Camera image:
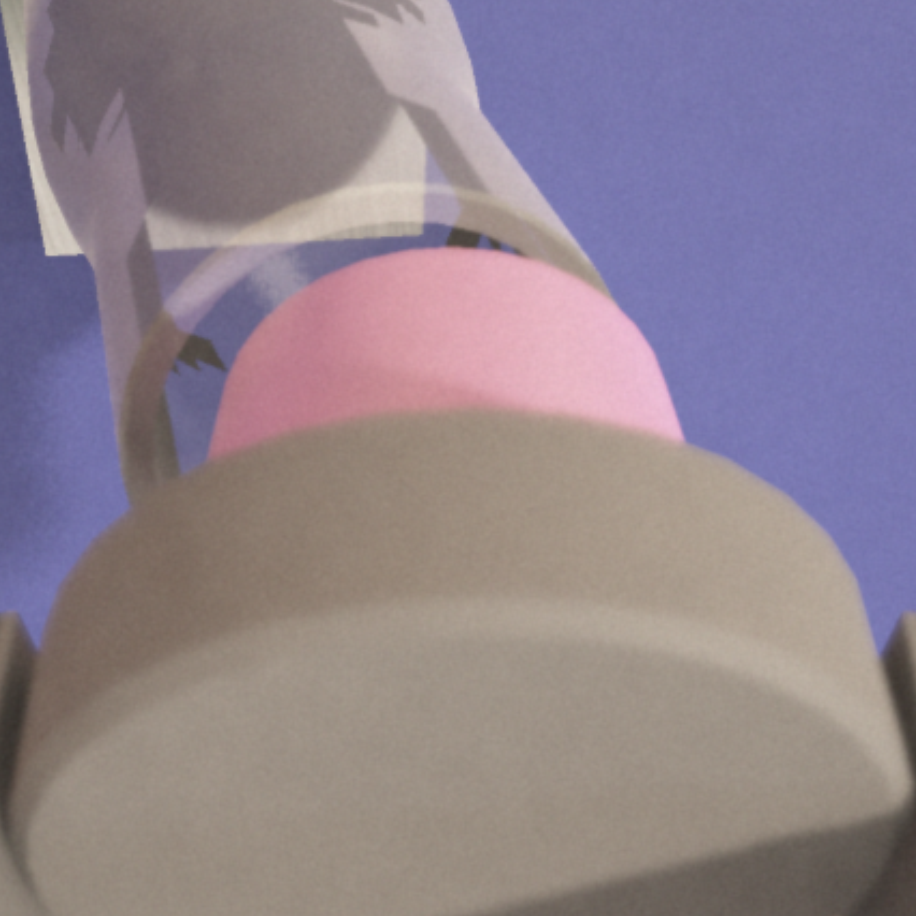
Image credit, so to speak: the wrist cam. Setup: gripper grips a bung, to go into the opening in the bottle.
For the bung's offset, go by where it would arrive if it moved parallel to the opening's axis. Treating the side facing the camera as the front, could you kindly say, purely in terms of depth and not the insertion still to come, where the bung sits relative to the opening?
In front of it
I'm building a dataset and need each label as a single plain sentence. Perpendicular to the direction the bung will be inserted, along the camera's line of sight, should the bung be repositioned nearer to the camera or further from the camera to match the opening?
It should be repositioned further from the camera.
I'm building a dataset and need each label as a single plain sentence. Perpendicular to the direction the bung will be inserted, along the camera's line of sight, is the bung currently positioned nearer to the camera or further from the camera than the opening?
It is positioned nearer to the camera.
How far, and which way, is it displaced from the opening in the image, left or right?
4 mm right
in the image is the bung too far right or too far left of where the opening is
too far right
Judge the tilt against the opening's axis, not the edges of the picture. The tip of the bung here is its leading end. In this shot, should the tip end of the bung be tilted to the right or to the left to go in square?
It should be tilted to the left.
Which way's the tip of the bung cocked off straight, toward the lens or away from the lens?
Toward
